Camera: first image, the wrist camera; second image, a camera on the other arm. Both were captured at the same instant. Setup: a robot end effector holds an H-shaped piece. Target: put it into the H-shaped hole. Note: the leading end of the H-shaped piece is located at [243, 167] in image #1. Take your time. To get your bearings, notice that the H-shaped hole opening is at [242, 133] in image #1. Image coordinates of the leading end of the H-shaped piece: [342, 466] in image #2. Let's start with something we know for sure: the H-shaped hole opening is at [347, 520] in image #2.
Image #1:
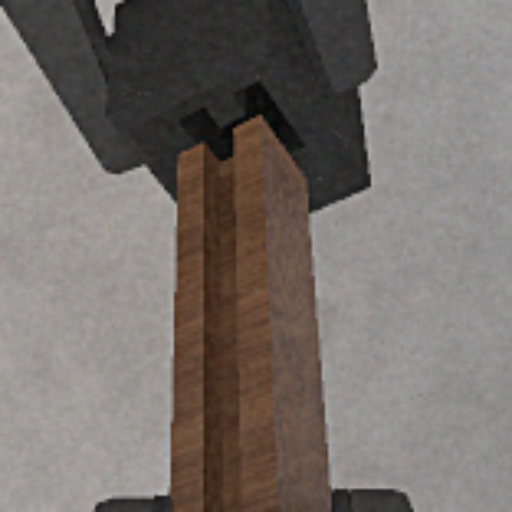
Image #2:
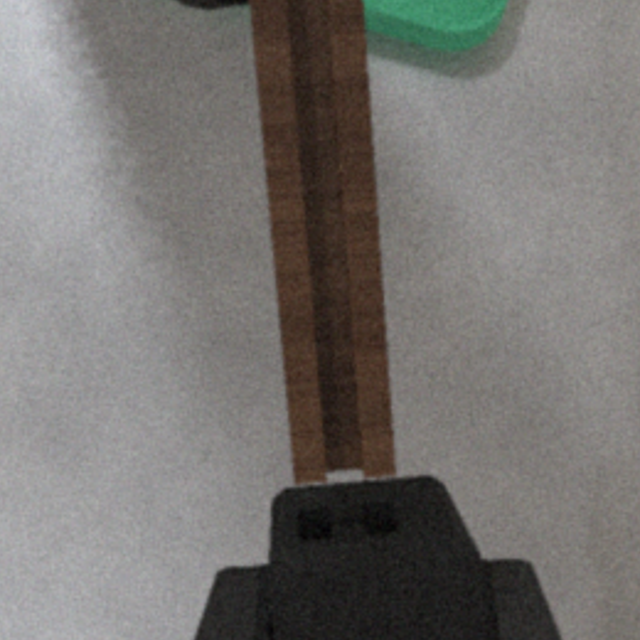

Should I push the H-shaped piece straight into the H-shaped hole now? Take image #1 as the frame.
Yes. It's lined up and straight, so push it straight in.

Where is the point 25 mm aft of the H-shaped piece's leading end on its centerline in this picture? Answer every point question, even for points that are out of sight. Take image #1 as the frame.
[246, 297]

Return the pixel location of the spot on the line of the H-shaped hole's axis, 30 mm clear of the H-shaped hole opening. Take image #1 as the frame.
[246, 284]

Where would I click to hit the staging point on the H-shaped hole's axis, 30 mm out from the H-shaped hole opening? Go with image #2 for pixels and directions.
[328, 291]

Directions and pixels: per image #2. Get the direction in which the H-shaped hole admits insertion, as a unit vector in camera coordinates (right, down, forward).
[0.07, 0.97, 0.23]

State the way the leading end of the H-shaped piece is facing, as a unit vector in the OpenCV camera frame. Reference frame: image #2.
[0.07, 0.97, 0.23]

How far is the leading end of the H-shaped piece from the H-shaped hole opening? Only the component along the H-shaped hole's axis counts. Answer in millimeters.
7.4 mm

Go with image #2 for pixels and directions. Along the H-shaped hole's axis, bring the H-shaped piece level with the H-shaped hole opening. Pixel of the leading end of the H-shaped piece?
[347, 520]

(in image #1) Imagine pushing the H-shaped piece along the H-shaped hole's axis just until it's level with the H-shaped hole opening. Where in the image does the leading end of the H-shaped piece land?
[242, 133]
